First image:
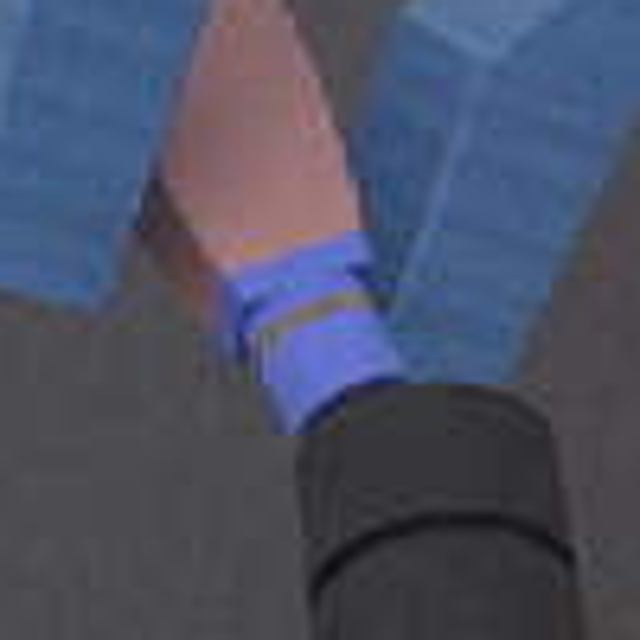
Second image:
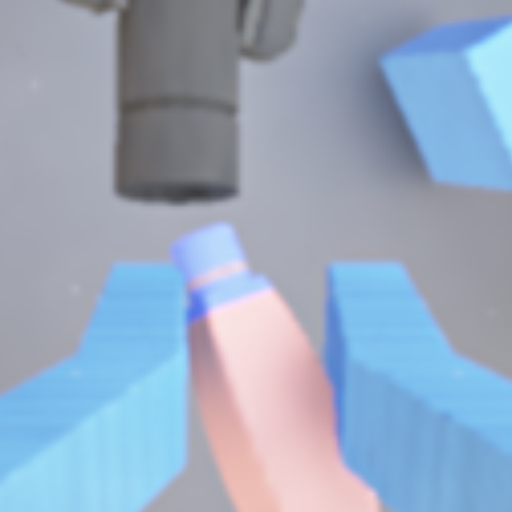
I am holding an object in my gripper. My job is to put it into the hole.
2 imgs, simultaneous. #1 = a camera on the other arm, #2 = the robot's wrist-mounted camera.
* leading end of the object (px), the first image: (354, 411)
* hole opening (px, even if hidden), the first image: (426, 461)
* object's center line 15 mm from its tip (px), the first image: (223, 155)
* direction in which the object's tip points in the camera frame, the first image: [0.43, 0.77, -0.46]
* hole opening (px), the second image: (177, 193)
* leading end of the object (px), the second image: (198, 237)
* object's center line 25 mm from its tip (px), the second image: (302, 492)
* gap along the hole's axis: 3.8 mm
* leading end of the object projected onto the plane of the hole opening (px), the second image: (198, 197)
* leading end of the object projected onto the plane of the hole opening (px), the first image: (361, 480)

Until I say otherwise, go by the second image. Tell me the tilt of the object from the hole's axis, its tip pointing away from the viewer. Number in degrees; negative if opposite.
-1

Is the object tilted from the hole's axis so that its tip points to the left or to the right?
left

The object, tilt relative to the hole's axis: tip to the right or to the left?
left

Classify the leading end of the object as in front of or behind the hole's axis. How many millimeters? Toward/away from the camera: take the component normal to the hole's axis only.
behind, 2.3 mm

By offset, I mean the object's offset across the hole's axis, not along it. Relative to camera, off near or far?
Far

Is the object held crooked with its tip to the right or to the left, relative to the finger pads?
left

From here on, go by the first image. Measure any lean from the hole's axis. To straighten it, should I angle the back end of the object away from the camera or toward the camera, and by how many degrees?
Away from the camera, 12 degrees
